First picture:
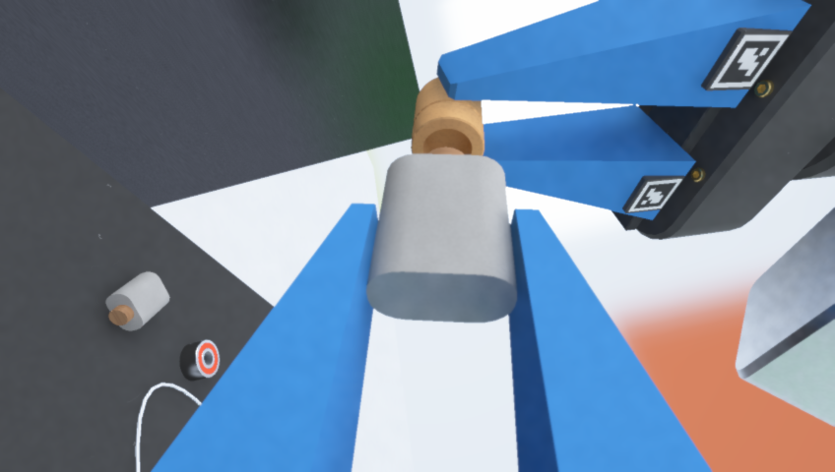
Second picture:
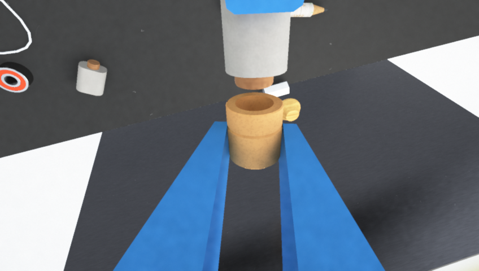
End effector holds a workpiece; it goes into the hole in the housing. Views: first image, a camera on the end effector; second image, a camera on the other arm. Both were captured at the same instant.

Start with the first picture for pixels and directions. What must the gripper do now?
It's lined up and straight, so guide it straight in.

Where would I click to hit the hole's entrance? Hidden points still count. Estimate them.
(447, 149)

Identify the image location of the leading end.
(445, 165)

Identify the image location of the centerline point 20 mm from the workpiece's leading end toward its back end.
(443, 218)

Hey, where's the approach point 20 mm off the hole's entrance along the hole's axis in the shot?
(445, 197)

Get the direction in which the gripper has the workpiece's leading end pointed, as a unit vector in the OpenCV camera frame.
[0.06, -0.76, 0.65]

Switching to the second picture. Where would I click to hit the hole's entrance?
(254, 102)

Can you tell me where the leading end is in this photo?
(254, 83)

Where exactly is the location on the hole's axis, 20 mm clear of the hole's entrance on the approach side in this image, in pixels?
(254, 45)

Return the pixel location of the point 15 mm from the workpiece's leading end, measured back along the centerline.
(253, 37)

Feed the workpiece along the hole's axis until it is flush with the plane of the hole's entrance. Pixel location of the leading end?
(254, 102)

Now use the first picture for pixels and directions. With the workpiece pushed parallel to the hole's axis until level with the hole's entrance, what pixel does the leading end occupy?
(446, 149)
